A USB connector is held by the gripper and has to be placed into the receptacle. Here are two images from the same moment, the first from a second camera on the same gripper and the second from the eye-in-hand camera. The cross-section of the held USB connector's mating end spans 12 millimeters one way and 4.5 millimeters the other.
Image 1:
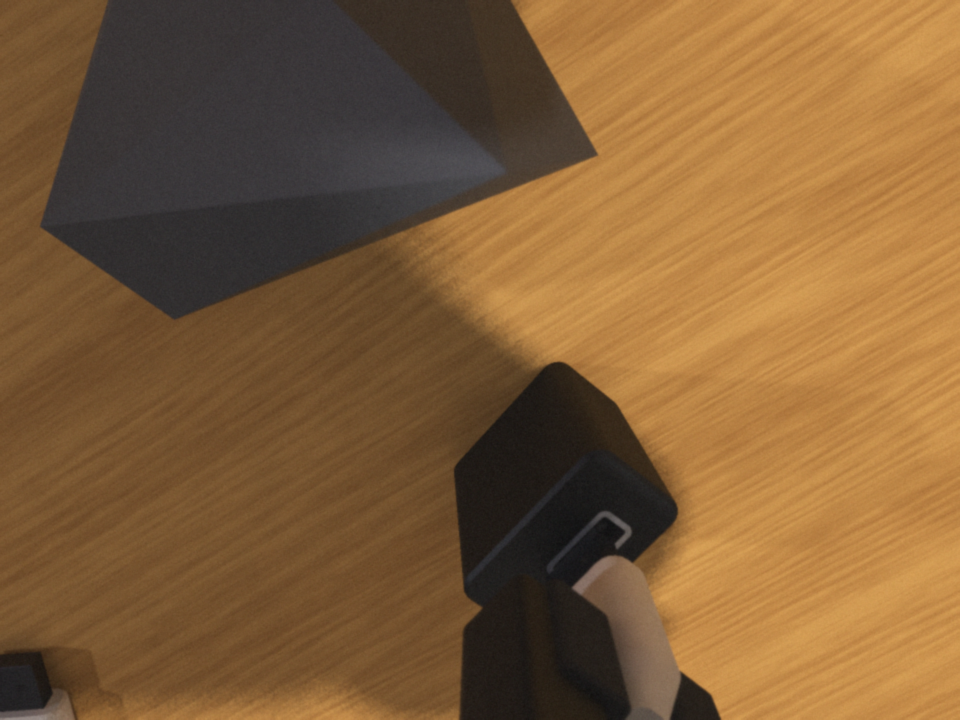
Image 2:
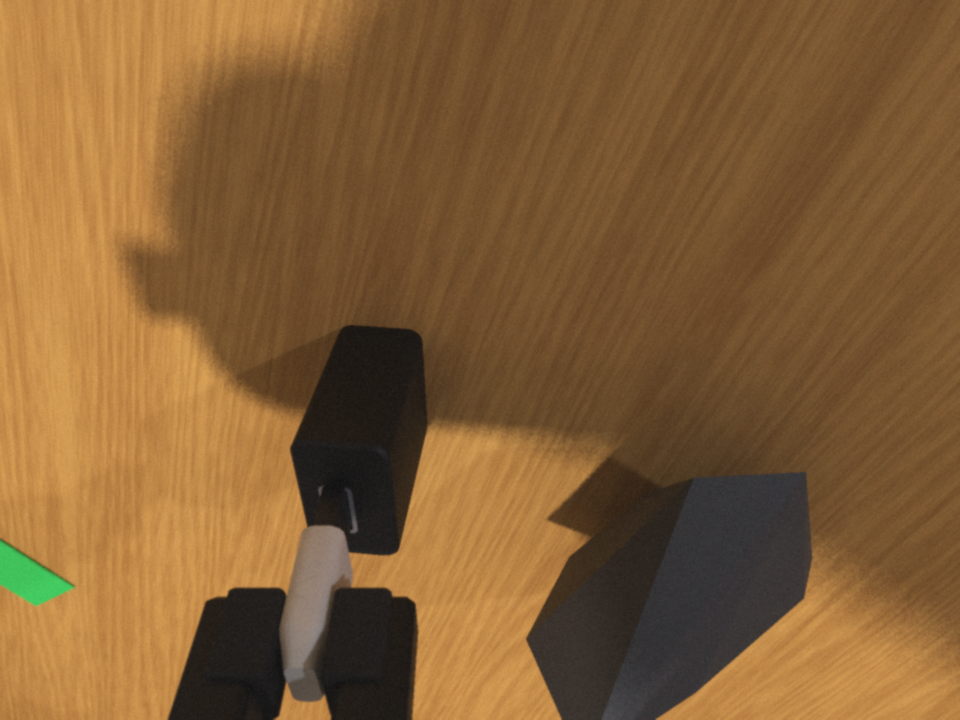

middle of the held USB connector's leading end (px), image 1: [579, 560]
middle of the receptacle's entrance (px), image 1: [588, 550]
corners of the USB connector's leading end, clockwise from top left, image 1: [594, 526], [615, 542], [565, 593], [544, 577]
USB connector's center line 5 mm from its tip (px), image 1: [583, 577]
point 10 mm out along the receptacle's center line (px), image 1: [603, 590]
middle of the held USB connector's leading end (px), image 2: [337, 504]
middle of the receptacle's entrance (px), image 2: [338, 509]
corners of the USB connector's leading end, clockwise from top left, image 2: [322, 485], [344, 485], [352, 523], [330, 523]
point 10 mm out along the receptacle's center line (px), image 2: [325, 549]
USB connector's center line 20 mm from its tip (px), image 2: [321, 589]
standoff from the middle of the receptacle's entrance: 0.4 mm
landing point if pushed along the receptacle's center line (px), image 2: [337, 503]
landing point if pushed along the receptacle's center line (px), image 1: [579, 558]
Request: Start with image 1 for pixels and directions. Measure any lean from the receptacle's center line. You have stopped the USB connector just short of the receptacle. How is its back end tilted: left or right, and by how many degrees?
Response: Left, 3°
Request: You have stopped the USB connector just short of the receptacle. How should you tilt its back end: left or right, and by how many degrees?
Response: Right, 3°
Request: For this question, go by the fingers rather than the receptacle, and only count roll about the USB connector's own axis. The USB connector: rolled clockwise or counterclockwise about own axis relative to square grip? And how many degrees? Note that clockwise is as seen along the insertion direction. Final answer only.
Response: 1 degree counterclockwise
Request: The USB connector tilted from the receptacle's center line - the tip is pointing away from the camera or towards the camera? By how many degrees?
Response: 5 degrees away
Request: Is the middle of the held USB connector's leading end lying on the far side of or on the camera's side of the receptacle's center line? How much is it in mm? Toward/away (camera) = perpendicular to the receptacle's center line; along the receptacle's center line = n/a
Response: 1.0 mm to the far side
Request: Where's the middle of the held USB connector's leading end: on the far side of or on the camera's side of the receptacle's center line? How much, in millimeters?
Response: 1.0 mm to the far side
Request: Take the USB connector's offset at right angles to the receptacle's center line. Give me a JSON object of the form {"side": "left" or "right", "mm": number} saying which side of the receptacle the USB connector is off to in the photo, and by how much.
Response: {"side": "left", "mm": 1.9}
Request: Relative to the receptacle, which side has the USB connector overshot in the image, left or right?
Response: Left
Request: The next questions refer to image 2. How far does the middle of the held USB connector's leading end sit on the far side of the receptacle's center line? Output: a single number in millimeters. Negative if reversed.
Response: -2.1
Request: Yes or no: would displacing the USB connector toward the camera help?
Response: No
